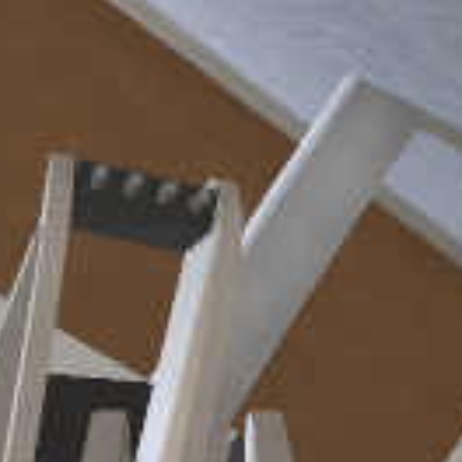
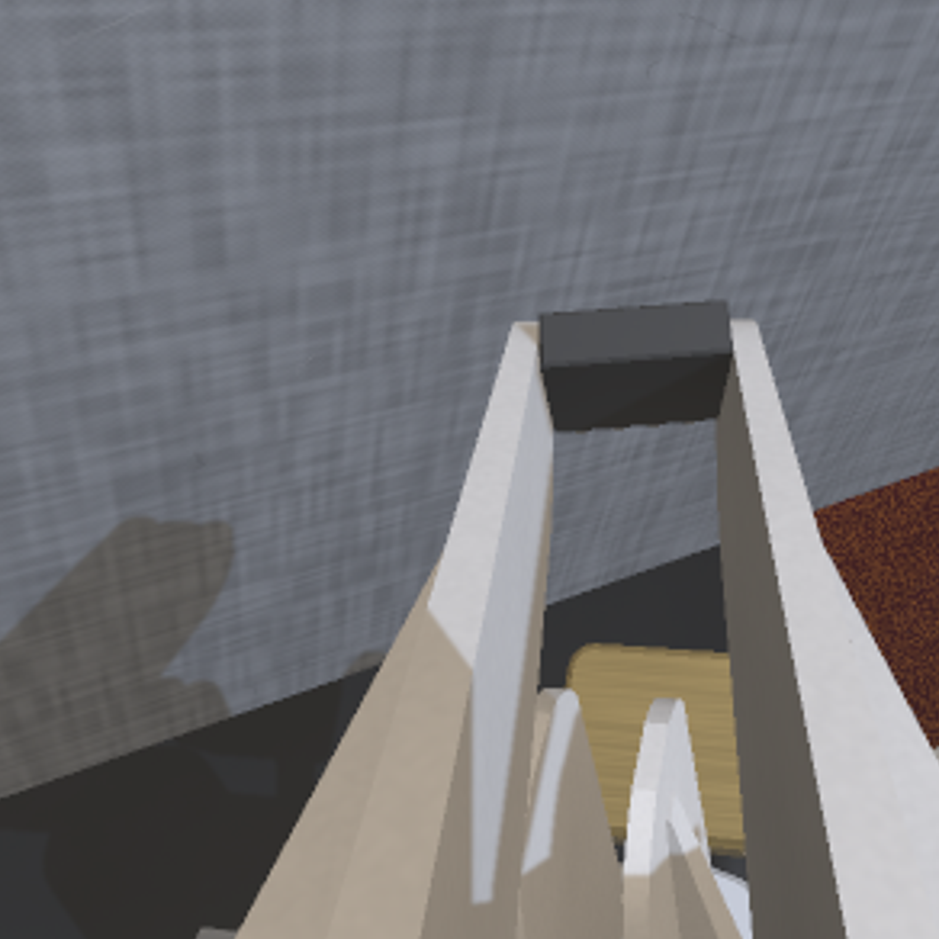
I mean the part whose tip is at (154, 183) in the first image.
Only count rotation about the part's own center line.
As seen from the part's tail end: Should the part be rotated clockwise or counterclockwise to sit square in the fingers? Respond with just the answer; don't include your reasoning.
Clockwise
